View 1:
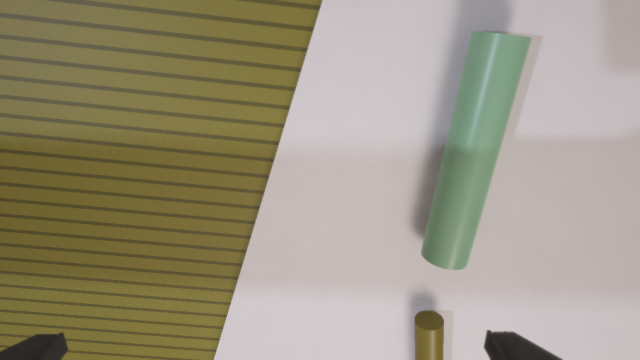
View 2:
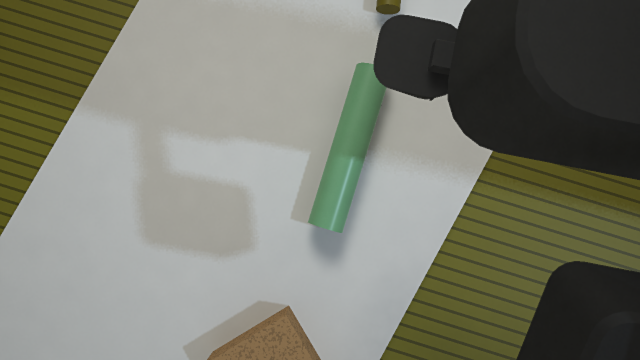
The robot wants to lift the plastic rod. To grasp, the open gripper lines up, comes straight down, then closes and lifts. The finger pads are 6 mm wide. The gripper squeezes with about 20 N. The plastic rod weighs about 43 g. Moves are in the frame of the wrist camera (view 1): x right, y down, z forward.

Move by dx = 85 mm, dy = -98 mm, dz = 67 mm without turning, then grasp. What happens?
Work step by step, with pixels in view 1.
Open fingertips: (365, 47) and (617, 48)
Their height above the table: 10 mm
Way in: clear.
The fingers overlap it by 14 mm from their tips.
Width at the pads: 23 mm
Once gripped, the pads press on it about 5° from head-on.
Weight: about 43 g
Center of mass: (469, 157), 49 mm horizontally from the middle of where it's gripped
The pads can hold that.
Answer: It's held firmly, and lifts cleanly.
